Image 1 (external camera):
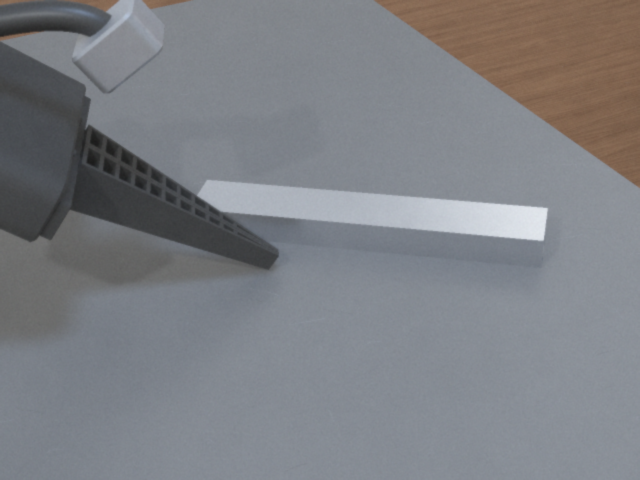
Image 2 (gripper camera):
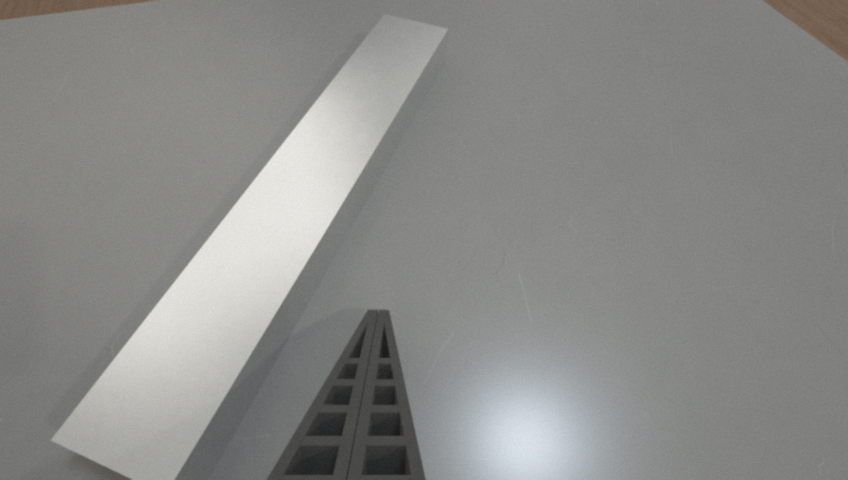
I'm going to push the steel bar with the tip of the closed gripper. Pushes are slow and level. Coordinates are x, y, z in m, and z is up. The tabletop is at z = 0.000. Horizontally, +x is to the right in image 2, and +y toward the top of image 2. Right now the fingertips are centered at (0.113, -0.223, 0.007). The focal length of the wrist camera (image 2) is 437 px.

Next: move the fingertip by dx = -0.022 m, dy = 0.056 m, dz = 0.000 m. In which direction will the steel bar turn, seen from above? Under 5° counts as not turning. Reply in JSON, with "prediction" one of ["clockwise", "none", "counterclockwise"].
{"prediction": "none"}

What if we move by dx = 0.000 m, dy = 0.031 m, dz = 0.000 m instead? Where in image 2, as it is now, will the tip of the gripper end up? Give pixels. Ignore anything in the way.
(383, 242)
